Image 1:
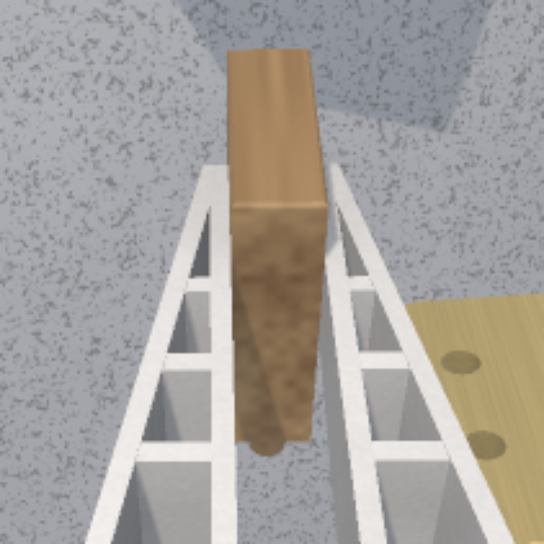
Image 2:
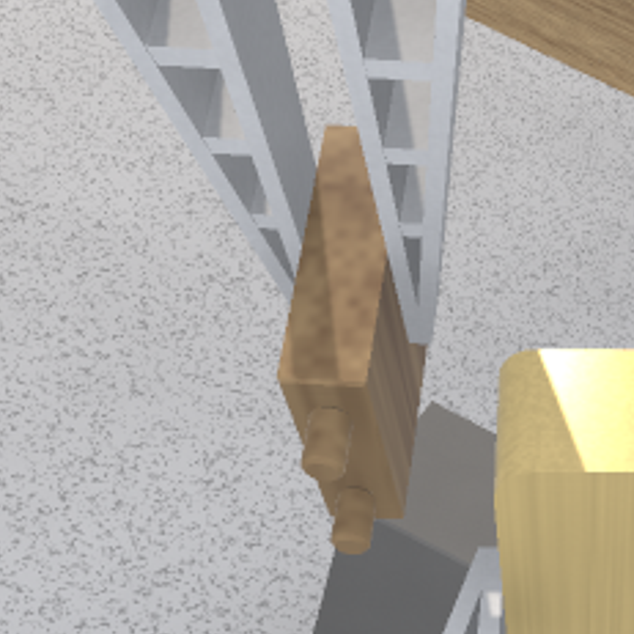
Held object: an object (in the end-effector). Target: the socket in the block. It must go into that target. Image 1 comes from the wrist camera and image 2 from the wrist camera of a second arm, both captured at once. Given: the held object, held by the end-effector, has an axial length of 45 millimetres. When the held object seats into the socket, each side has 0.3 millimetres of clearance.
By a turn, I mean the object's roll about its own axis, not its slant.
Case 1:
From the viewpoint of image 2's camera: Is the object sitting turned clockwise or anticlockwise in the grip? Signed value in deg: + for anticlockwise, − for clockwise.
0
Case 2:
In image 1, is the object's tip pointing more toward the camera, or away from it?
away
